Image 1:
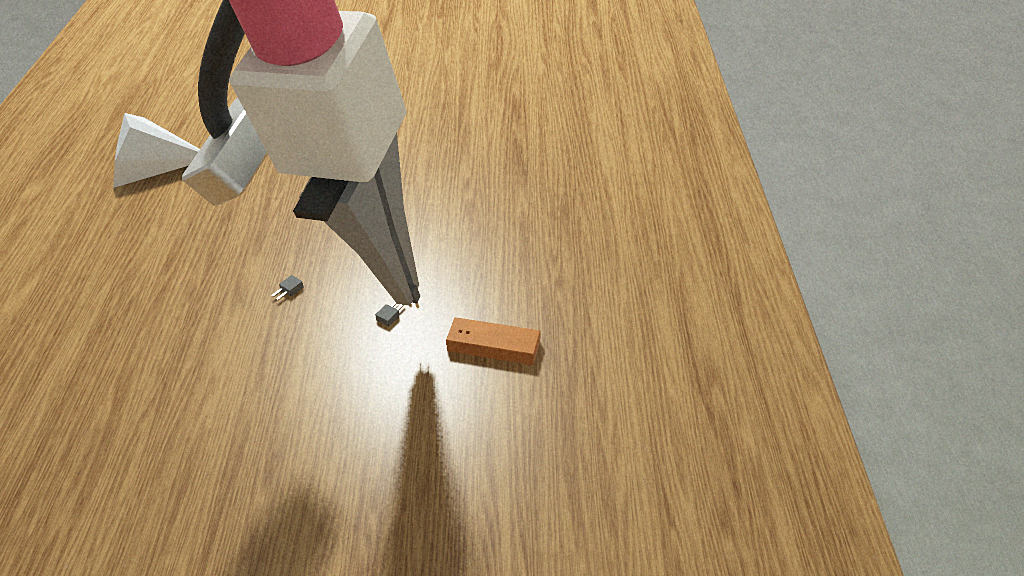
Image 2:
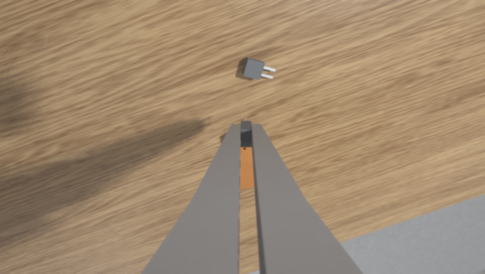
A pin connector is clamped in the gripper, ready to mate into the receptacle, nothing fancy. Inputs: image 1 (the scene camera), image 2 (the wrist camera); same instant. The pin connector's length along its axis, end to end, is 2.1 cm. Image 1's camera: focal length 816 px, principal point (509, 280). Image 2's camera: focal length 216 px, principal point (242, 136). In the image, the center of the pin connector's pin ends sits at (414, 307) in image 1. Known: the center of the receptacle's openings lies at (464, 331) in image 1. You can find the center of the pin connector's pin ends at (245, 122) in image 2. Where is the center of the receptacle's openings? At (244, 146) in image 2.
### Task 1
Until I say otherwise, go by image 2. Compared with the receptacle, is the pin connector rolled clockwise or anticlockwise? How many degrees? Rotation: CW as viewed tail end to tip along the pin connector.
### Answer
Can't tell exactly from this view: somewhere between 8° clockwise and 20° anticlockwise. I'd look again from closer, or from another side.
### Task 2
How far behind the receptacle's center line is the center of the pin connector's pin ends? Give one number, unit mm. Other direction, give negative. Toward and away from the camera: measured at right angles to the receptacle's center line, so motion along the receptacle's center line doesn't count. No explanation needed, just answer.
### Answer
-31.1
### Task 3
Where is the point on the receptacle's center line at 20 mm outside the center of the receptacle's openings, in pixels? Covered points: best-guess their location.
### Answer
(249, 163)
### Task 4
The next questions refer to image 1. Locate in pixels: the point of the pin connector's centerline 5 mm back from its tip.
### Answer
(412, 302)
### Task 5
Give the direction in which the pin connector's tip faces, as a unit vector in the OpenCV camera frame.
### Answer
[0.15, 0.60, 0.78]
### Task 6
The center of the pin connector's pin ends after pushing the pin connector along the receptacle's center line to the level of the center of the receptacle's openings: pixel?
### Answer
(417, 324)
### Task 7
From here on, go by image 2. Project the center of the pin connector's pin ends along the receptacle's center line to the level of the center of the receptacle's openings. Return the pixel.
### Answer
(241, 110)
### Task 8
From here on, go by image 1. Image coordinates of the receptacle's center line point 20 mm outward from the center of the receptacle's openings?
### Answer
(462, 310)
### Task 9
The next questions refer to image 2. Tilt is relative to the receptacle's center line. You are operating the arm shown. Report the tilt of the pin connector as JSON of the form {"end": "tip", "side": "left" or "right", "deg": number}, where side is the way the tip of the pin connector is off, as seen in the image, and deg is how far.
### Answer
{"end": "tip", "side": "right", "deg": 8}
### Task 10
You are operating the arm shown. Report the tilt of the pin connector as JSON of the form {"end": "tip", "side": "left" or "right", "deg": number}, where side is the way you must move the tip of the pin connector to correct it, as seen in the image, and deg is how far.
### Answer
{"end": "tip", "side": "left", "deg": 8}
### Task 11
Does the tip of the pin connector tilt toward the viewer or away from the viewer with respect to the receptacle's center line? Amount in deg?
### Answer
8° away
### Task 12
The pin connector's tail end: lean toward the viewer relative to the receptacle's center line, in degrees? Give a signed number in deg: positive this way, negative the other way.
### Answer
8
